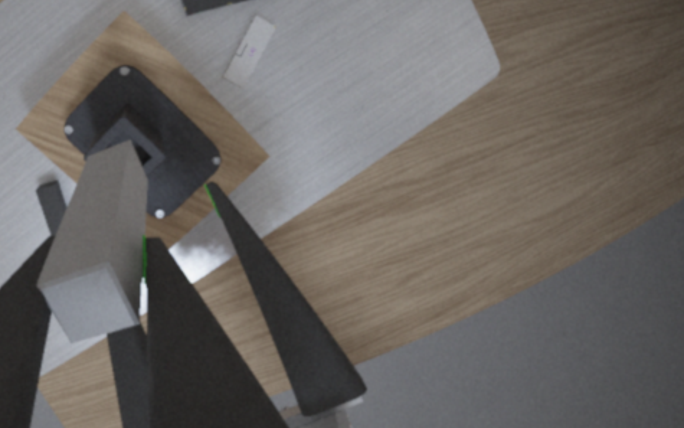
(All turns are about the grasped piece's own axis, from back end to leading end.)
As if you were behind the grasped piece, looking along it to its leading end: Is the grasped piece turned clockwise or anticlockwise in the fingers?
anticlockwise

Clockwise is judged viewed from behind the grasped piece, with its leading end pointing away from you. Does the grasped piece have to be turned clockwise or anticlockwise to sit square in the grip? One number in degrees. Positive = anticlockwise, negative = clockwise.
-24

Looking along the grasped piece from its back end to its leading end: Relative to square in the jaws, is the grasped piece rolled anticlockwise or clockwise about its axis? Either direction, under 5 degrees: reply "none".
anticlockwise
